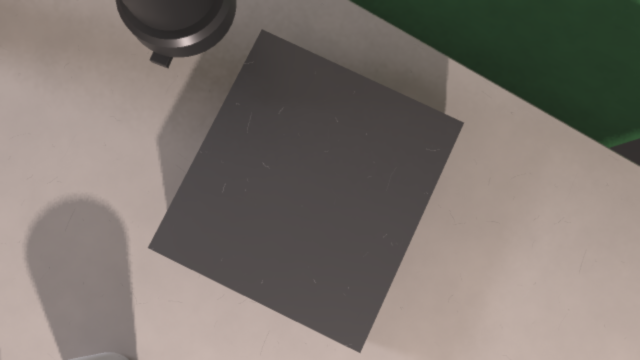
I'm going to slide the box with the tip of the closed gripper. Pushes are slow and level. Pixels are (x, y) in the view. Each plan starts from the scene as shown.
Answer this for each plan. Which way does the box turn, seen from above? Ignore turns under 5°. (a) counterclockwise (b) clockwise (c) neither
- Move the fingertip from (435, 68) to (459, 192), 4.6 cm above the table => b
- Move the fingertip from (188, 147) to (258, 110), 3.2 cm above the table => b
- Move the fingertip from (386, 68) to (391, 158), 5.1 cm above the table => b
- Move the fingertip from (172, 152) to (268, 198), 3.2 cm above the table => a
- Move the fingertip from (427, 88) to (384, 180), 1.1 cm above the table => b
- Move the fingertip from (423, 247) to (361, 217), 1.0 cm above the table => c
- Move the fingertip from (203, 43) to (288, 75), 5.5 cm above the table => b
